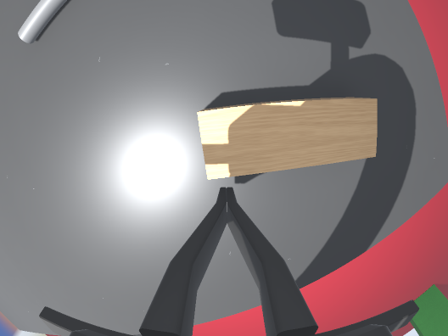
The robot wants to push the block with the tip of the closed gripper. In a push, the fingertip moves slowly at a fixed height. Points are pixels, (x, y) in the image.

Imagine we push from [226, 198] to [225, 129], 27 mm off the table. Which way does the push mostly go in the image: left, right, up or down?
up

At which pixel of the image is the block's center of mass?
[292, 131]

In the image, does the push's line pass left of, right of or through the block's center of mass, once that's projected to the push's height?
Left of it

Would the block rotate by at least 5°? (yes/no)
yes
